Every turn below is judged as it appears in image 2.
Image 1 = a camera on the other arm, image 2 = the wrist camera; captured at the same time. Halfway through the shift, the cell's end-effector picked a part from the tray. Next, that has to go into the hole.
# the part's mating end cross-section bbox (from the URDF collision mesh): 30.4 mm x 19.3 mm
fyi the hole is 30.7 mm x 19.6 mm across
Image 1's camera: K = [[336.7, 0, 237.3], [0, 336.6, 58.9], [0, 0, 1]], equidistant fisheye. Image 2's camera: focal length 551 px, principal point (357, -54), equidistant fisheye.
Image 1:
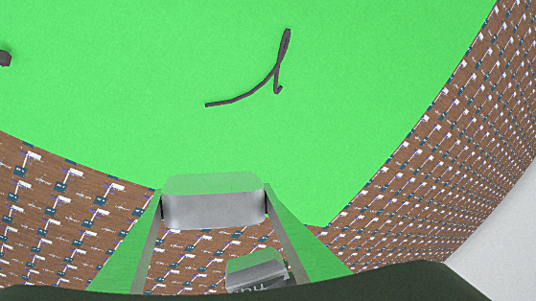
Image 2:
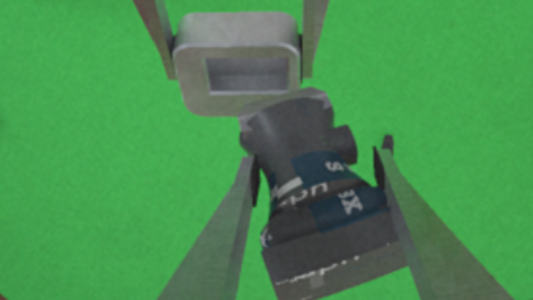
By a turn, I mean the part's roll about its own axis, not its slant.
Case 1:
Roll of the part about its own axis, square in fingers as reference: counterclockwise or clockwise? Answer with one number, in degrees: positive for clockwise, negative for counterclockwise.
0
